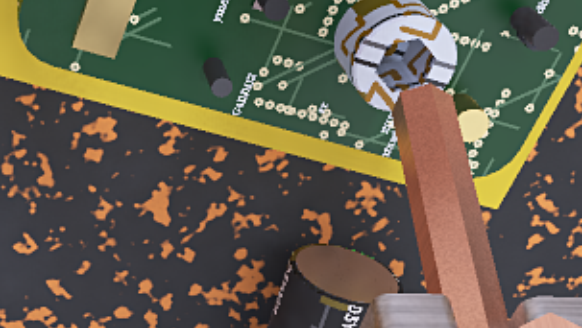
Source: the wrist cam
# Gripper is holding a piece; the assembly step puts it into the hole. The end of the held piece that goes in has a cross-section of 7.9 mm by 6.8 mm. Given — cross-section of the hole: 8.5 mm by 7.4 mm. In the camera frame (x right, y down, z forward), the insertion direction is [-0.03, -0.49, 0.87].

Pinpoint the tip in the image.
(421, 101)

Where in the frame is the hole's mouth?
(405, 65)

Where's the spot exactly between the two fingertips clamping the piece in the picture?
(472, 325)

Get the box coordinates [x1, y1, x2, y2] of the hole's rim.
[376, 38, 434, 91]

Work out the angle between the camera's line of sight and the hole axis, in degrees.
30

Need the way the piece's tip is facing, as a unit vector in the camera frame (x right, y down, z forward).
[0.06, -0.77, 0.64]

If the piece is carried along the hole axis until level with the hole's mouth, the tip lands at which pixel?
(400, 75)

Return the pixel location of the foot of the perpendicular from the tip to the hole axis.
(426, 91)

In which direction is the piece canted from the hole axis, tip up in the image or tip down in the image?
Up

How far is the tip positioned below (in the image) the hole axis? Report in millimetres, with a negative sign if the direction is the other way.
1.4

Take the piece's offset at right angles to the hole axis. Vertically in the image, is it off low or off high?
Low

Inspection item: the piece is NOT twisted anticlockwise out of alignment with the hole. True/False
False

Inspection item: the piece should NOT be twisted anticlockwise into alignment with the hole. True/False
True
